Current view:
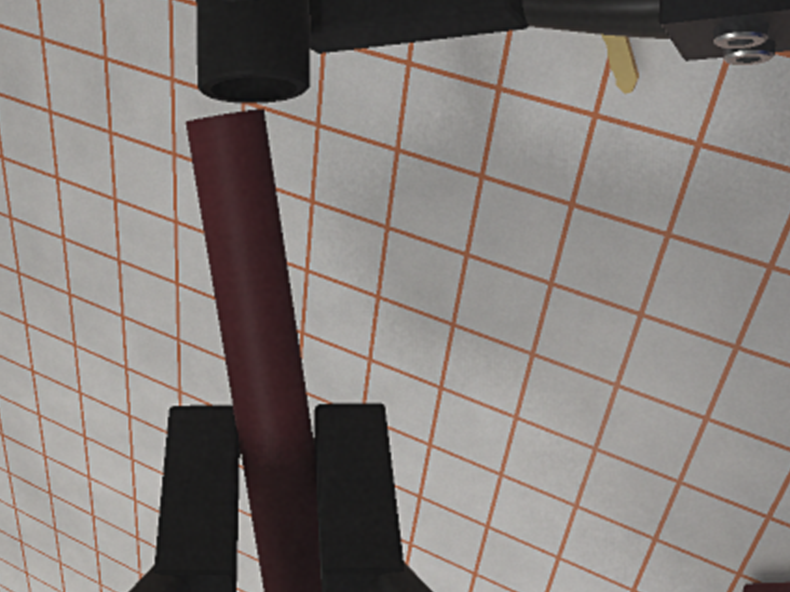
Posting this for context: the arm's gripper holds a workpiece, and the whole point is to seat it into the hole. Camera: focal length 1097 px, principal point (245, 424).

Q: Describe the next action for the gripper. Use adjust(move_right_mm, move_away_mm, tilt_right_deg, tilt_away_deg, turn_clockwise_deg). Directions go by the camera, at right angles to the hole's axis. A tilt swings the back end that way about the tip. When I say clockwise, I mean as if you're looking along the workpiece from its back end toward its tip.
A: adjust(3.9, 0.2, -8, -12, 0)
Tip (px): (224, 115)
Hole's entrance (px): (253, 89)
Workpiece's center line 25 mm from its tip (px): (254, 304)
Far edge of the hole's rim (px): (253, 101)
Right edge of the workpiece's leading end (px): (264, 108)
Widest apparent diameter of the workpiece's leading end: 79 px
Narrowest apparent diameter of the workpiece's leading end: 3 px
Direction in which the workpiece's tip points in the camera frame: [-0.16, -0.96, -0.24]
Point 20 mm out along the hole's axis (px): (256, 243)
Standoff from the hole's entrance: 3.3 mm
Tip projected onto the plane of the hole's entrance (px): (224, 89)
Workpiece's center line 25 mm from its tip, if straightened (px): (227, 307)
